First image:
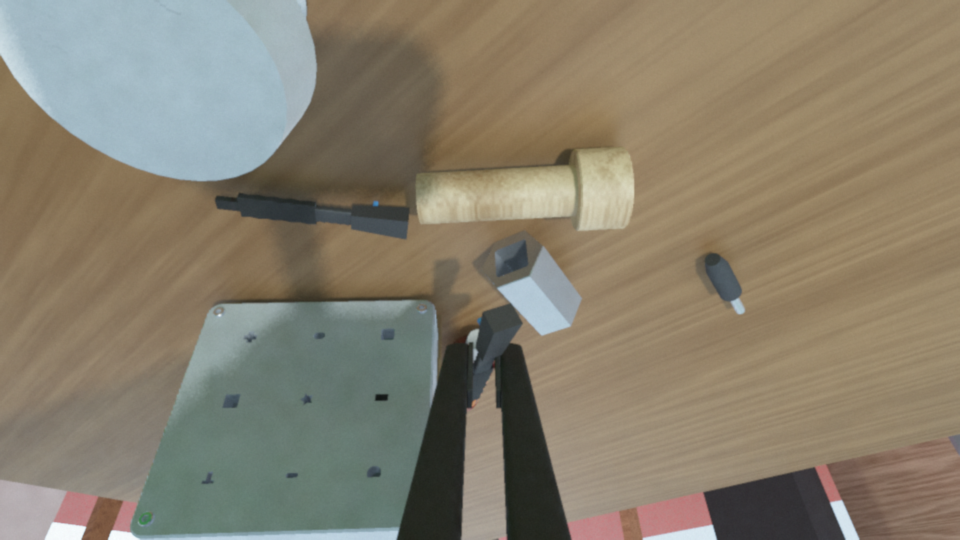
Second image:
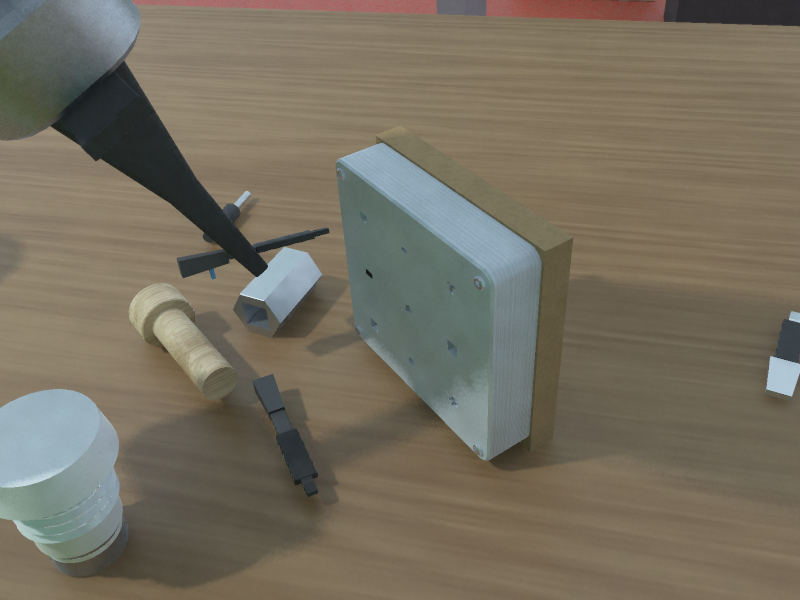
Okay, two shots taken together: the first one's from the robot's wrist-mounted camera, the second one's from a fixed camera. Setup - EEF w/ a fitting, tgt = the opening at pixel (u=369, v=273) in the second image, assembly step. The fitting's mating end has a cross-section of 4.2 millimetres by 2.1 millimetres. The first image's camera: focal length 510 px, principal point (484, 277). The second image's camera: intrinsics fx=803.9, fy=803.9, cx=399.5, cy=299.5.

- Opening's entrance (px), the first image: (381, 397)
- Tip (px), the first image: (464, 406)
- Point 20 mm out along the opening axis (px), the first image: (373, 371)
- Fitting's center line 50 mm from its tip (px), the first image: (493, 339)
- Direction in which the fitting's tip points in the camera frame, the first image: [-0.20, 0.59, 0.79]
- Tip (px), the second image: (327, 230)
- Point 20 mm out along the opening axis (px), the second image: (325, 293)
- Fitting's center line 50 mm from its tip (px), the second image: (210, 260)
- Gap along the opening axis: 0.6 mm
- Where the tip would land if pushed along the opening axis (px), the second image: (329, 229)
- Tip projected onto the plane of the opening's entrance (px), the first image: (464, 407)
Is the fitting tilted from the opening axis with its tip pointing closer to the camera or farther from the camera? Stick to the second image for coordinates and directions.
Closer
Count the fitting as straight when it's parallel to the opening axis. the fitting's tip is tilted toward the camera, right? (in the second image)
yes
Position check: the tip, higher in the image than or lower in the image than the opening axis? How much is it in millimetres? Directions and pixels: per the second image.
Higher, 23.0 mm
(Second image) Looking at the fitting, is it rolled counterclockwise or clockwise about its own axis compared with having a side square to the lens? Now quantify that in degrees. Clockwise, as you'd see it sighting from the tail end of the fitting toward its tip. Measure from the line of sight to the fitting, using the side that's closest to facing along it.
Hard to tell from this view: somewhere between 28.0 degrees clockwise and 18.0 degrees counterclockwise. I'd look again from closer, or from another side.
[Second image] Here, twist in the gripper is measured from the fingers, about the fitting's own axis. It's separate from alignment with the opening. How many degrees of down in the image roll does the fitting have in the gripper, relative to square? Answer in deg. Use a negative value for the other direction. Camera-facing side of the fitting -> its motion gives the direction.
-26.0
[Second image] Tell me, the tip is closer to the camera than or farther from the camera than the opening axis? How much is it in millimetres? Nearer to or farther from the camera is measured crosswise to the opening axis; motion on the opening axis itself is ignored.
Farther, 20.6 mm
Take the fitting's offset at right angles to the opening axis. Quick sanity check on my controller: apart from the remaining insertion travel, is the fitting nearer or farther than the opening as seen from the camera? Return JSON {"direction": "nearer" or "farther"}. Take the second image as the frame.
{"direction": "farther"}
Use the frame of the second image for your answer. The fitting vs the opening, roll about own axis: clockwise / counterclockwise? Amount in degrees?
Counterclockwise, 24.3 degrees
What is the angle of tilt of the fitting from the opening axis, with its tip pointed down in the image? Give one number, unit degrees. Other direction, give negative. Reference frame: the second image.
8.3
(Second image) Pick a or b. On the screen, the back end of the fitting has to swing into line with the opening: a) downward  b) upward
a
